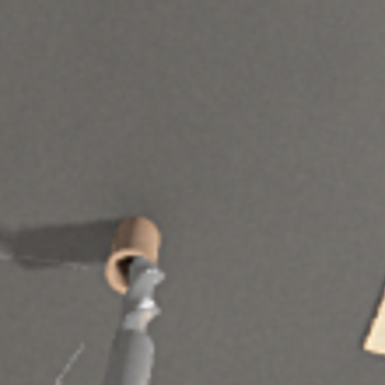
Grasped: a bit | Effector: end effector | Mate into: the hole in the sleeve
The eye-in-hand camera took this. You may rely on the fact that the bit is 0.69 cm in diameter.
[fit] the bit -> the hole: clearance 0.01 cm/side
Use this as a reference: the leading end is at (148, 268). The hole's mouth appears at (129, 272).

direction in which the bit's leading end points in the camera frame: [0.09, -0.44, 0.89]
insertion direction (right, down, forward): [0.09, -0.46, 0.89]
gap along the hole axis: 0.0092 m
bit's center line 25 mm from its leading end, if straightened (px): (138, 319)
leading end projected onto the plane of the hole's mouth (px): (151, 251)
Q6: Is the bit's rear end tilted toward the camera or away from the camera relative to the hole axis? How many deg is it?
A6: 1° toward
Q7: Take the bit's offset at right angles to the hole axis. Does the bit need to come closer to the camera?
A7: No.
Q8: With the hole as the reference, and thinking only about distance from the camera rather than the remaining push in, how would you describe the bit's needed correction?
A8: Further from the camera
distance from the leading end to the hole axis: 0.0062 m
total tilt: 1°
